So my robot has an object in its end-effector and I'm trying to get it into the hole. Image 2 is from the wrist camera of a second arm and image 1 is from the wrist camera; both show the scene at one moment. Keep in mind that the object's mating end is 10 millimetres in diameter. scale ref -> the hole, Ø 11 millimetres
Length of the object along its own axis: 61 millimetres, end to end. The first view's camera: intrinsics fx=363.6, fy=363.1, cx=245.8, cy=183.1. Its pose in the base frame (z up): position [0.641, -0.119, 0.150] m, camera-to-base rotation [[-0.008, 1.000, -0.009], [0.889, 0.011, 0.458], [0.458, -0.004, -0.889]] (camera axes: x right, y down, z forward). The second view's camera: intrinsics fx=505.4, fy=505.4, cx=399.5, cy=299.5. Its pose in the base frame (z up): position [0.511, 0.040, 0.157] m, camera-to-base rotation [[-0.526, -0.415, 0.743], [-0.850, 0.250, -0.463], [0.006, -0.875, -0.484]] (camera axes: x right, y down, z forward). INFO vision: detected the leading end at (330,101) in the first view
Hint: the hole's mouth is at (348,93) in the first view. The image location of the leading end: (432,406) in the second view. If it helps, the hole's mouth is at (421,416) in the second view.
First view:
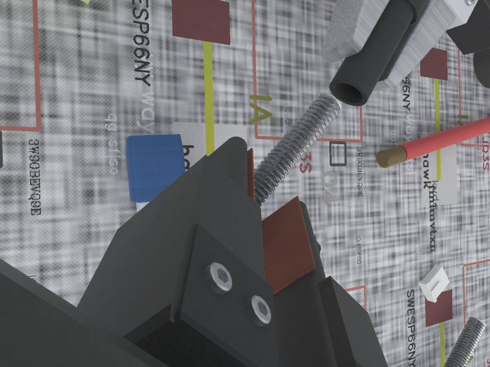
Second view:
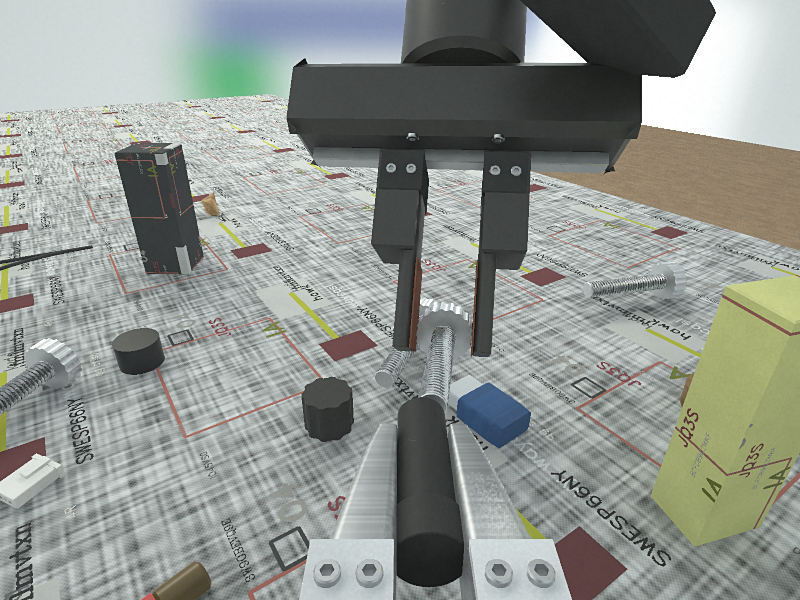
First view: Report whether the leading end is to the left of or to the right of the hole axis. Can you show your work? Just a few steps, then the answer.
Leading end at (330,101), hole at (348,93)
Gap along the axis ≈ 6.5 mm
Pushed straight in, it lands at (339,87)
Its miss has a component of 10.8 px left
Scale that way ≈ 2.82 px/mm
Offset = 10.8 / 2.82 = 3.8 mm
Final answer: Left

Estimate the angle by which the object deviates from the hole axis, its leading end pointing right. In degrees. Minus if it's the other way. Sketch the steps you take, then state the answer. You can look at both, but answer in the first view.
Leading end at (330,101)
30 mm back along its center line: (277,164)
If it were straight, that would be at (289,173)
The difference has a component of 14.9 px left
At about 2.97 px/mm, that's 14.9 / 2.97 = 5.0 mm
Its tail end leans asin(5.0 / 30) = 10° that way, so its leading end points right
Final answer: 10

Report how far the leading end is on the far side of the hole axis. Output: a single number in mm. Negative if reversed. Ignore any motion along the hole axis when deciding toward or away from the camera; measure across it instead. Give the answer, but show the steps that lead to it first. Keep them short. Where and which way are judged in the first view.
The first view: leading end at (330,101), hole at (348,93)
The second view: leading end at (432,406), hole at (421,416)
Let g be the gap along the axis, d the offset away from the first view's camera, and s the offset to the right in the first view
s ≈ -3.8 mm
In the first view it looks 5.2 mm out along the axis: 0.86 g + 0.51 d + 0.01 s = 5.2
In the second view it looks 2.9 mm out along the axis: 0.62 g - 0.66 d + 0.43 s = 2.9
Solving: g = 6.5 mm, d = -0.7 mm
Final answer: -0.7
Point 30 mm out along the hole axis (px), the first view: (308,163)
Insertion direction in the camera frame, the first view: [0.50, -0.84, 0.19]
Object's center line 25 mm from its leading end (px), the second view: (438,368)
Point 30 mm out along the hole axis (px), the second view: (417,363)
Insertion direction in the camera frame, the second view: [0.00, 0.43, -0.90]
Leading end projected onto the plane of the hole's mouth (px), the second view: (433,419)

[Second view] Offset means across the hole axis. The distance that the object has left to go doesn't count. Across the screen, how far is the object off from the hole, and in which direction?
3.6 mm to the right

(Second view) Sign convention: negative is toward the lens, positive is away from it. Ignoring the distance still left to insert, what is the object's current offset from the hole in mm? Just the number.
1.5

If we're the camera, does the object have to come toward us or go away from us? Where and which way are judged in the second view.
toward us
